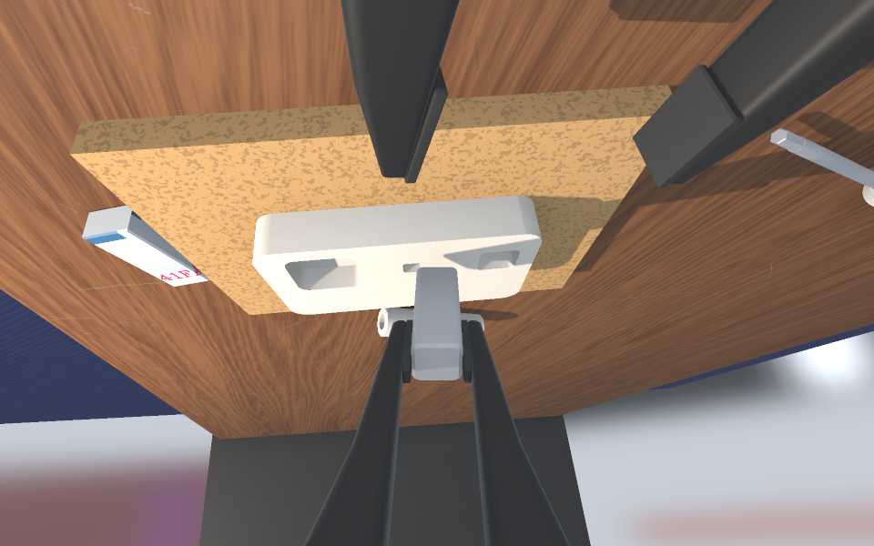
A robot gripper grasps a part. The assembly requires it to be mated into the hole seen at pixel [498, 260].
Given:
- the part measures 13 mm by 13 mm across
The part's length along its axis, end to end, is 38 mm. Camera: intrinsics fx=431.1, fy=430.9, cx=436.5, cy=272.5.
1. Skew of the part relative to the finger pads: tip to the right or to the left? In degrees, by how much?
0°
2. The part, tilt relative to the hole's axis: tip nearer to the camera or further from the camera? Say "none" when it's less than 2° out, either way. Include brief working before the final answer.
If it were straight, the part would be seen about 66° from end-on
It's seen about 34° from end-on
Its back end leans 66 - 34 = 32° nearer to the camera, so its tip points further from the camera
=> further
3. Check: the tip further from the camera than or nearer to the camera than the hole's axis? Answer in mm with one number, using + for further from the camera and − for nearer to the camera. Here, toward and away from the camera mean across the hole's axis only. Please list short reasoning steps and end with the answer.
Tip at (437, 282), hole at (498, 260)
Gap along the axis ≈ 8.0 mm
Pushed straight in, it lands at (434, 260)
Its miss has a component of 9.1 px nearer to the camera
Scale that way ≈ 1.3 px/mm
Offset = 9.1 / 1.3 = 7.0 mm
=> -7.0
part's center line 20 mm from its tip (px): (437, 320)
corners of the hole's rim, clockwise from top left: (481, 253), (520, 250), (513, 267), (477, 270)
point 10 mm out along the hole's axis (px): (502, 287)
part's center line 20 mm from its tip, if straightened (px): (443, 341)
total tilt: 32°
